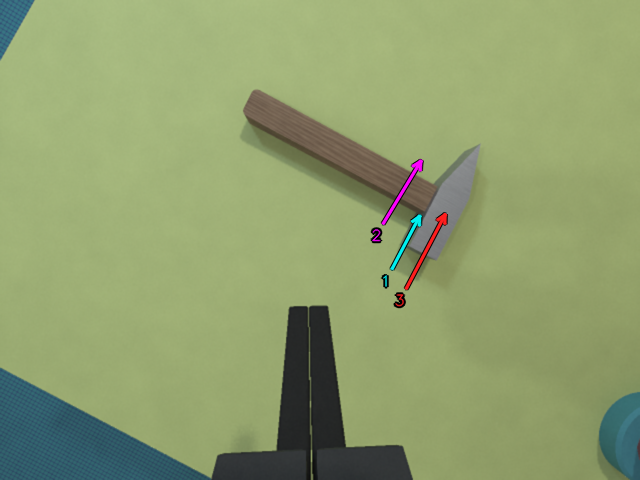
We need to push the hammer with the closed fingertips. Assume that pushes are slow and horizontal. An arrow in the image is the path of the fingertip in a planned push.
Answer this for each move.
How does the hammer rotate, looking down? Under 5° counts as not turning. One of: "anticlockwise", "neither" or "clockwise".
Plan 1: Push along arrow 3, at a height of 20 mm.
anticlockwise
